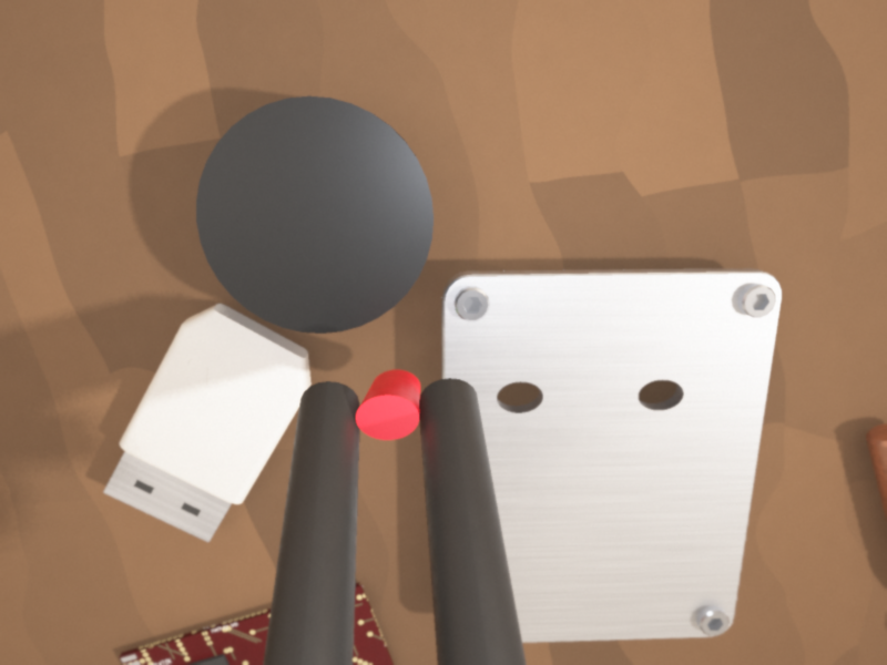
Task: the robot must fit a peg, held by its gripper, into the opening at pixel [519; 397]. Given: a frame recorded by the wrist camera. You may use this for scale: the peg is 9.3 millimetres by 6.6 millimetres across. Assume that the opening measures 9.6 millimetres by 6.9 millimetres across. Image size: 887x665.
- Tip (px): [396, 386]
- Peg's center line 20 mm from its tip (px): [391, 403]
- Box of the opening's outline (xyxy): [496, 381, 543, 413]
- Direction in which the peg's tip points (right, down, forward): [-0.01, -0.06, 1.00]
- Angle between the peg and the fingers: 32°
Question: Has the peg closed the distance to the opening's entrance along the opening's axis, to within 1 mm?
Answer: No
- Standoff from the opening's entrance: 3.9 mm
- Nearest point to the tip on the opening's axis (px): [523, 404]
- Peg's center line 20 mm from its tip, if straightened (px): [395, 429]
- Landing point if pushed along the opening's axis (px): [396, 379]
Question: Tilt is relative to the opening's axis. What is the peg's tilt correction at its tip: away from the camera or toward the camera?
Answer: The tip needs 13° toward the camera.
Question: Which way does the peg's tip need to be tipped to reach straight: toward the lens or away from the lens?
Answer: Toward the lens, by 13°.
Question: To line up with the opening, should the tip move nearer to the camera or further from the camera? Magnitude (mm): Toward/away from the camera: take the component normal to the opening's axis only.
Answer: 9.6 mm further
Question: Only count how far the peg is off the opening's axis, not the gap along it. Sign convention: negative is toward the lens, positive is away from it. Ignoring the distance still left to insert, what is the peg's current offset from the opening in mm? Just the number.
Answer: -9.6
